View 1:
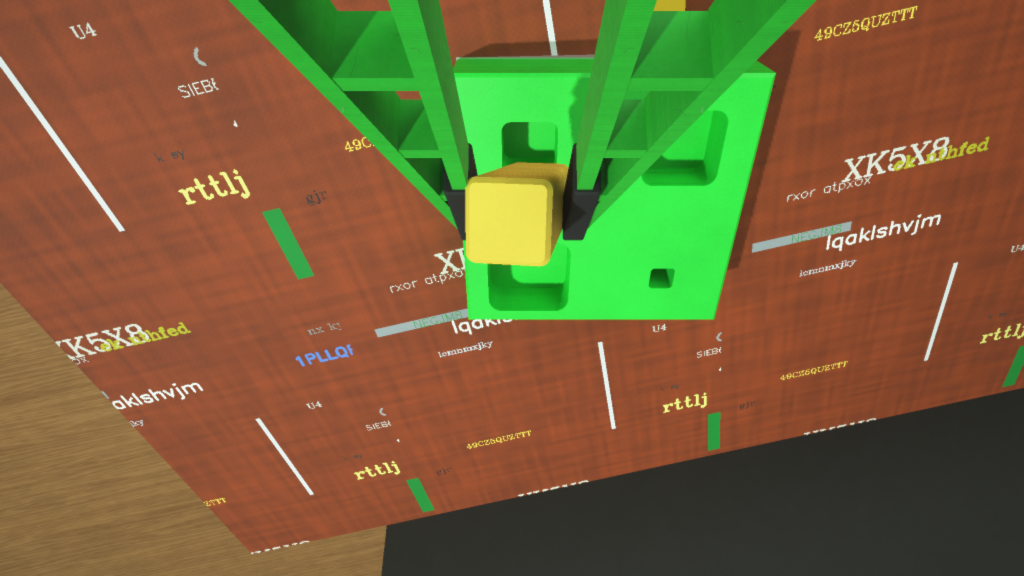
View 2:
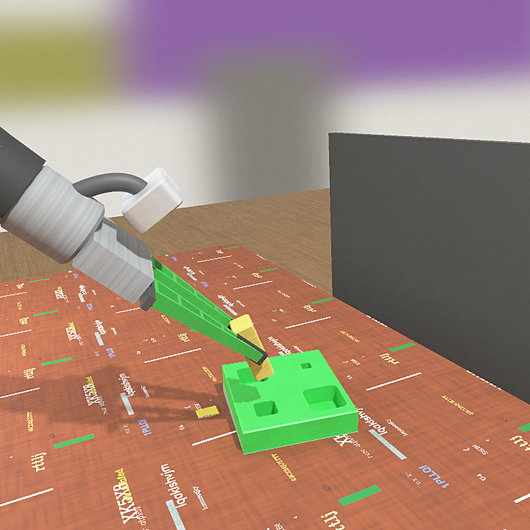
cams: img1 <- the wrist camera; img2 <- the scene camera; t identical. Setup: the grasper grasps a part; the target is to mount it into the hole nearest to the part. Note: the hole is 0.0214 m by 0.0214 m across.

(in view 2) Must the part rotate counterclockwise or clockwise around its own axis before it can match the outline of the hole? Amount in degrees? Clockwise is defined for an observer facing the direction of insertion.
0.0 deg

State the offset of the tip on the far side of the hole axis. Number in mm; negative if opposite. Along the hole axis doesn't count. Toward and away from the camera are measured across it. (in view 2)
+3

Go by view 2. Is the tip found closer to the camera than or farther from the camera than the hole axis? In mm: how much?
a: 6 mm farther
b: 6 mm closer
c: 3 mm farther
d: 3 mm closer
c

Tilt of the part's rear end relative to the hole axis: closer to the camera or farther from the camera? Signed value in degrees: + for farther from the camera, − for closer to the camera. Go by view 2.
-12.1

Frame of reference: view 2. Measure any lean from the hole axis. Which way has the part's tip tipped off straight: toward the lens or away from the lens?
Away from the lens, by 12.1°.

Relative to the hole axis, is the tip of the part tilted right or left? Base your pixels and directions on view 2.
right

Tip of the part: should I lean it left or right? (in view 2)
Left.

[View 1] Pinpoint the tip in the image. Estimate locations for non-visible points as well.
x=539, y=192

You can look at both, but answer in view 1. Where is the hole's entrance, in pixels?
x=529, y=149

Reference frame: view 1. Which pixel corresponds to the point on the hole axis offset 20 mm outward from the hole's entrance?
x=530, y=170

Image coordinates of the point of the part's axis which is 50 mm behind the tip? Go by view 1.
x=516, y=214

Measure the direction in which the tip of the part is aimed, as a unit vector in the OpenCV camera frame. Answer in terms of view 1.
[0.14, -0.27, 0.95]

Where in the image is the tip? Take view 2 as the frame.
x=263, y=371

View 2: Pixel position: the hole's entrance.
x=265, y=408

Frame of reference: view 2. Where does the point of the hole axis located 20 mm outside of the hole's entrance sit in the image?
x=265, y=391

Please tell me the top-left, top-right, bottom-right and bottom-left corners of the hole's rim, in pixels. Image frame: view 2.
x=252, y=403, x=273, y=399, x=279, y=413, x=257, y=417

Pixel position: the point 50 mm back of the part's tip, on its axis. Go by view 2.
x=245, y=334

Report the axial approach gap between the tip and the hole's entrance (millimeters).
40 mm

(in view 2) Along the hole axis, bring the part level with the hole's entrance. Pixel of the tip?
x=264, y=406

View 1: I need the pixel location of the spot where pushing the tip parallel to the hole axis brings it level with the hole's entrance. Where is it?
x=536, y=149
